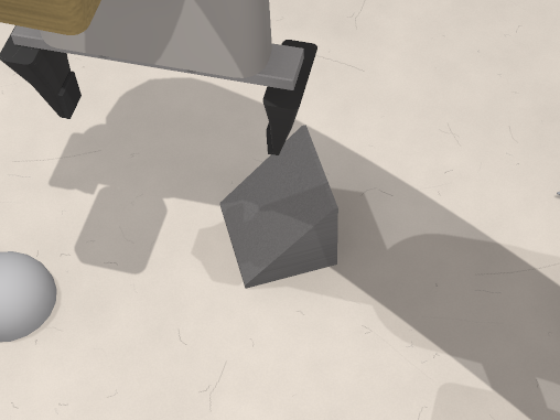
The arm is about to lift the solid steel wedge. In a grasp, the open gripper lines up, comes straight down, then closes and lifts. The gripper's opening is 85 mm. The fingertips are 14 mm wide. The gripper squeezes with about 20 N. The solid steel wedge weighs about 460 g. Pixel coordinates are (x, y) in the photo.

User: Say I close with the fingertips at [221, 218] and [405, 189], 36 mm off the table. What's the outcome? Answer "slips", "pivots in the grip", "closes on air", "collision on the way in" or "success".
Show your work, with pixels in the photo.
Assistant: Way in: clear.
The fingers overlap it by 12 mm from their tips.
Width at the pads: 13 mm
Once gripped, the pads press on it about 25° from head-on.
Weight: about 460 g
Center of mass: [289, 212], 17 mm horizontally from the middle of where it's gripped
That's more twist than the pads can resist.
Answer: pivots in the grip
